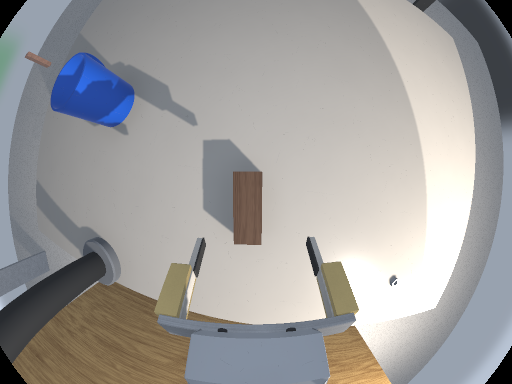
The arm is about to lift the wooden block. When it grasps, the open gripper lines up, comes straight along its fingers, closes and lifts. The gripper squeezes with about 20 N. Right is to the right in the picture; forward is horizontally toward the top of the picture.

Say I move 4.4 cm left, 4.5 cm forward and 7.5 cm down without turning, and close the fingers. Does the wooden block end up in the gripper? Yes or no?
No
